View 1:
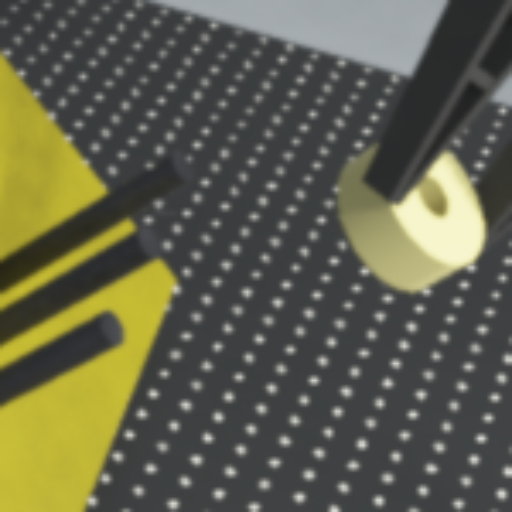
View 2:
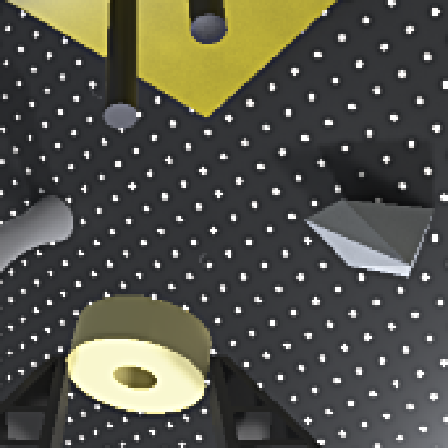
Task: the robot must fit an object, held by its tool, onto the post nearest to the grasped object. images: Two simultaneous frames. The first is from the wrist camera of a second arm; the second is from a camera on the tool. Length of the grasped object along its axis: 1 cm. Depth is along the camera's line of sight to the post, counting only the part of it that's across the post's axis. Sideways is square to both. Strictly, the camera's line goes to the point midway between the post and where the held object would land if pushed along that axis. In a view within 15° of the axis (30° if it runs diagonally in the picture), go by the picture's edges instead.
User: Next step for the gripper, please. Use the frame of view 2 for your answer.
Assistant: Tilt the object's back end 10° to the right, pivoting on its leading end. Move the object 5.3 mm to the left and 4.9 mm nearer to the camera. Then push it straight on.
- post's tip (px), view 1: [112, 327]
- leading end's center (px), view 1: [387, 225]
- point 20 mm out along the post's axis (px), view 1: [192, 285]
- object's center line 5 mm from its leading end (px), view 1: [410, 210]
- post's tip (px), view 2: [120, 116]
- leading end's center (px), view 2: [144, 335]
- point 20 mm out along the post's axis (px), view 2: [119, 176]
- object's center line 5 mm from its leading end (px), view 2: [139, 356]
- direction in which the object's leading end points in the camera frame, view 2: [0.18, -0.70, 0.69]
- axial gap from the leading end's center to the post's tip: 58.1 mm
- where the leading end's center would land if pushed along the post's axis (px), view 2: [143, 131]
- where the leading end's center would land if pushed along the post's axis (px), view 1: [132, 355]
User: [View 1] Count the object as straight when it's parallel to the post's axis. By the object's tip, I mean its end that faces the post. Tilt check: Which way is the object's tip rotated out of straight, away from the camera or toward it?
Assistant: The tip is rotated 9° away from the camera.
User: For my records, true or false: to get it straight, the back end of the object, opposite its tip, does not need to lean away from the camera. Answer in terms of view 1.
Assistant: False
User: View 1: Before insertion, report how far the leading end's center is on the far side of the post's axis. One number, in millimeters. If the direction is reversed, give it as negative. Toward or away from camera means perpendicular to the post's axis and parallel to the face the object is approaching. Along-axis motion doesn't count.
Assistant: 2.3
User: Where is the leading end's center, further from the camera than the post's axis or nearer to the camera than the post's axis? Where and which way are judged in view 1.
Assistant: further
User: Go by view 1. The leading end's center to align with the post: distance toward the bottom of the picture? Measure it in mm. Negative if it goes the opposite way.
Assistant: -6.9
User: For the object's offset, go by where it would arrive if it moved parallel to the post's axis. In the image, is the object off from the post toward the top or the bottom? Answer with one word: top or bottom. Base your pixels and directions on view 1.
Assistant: bottom
